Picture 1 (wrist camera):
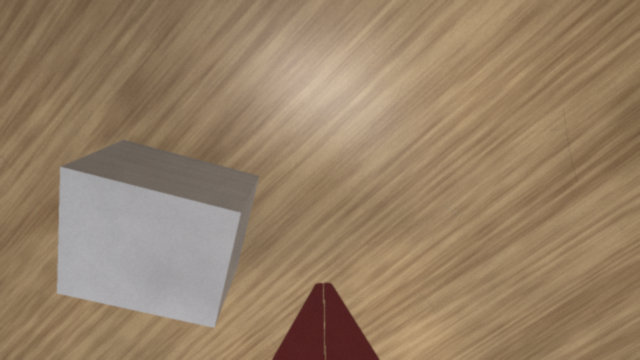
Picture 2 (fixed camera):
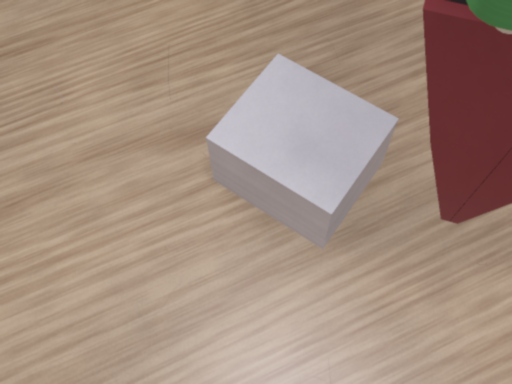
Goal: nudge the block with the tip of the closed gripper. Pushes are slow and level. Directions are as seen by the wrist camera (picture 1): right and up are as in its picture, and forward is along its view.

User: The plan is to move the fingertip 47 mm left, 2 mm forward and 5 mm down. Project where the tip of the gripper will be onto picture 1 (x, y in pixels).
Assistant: (190, 298)

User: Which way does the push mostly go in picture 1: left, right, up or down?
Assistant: left

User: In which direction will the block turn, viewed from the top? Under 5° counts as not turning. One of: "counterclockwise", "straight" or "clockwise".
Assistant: clockwise

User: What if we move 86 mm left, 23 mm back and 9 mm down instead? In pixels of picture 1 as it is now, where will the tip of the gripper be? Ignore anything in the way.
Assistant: (18, 343)

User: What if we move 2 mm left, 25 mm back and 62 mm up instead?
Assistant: (316, 91)

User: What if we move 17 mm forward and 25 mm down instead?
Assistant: (323, 335)
